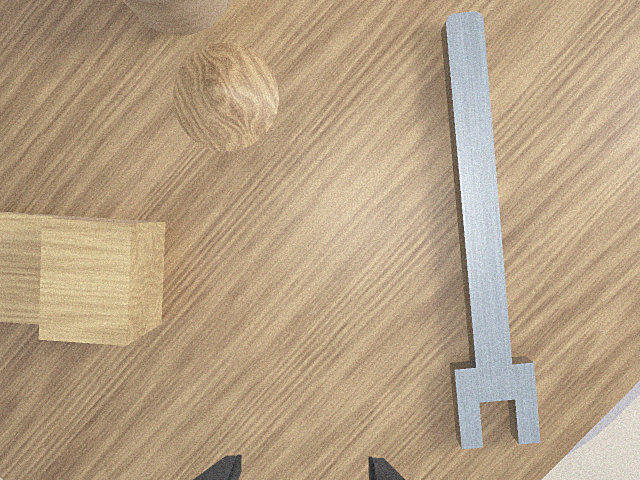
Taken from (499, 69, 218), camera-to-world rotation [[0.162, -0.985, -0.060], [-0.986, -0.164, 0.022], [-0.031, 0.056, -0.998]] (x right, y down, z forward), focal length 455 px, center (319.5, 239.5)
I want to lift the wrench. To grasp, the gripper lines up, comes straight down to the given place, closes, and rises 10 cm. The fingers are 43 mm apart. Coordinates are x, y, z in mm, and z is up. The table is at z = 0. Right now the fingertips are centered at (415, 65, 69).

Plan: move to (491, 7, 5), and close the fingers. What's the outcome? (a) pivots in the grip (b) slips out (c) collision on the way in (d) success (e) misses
d
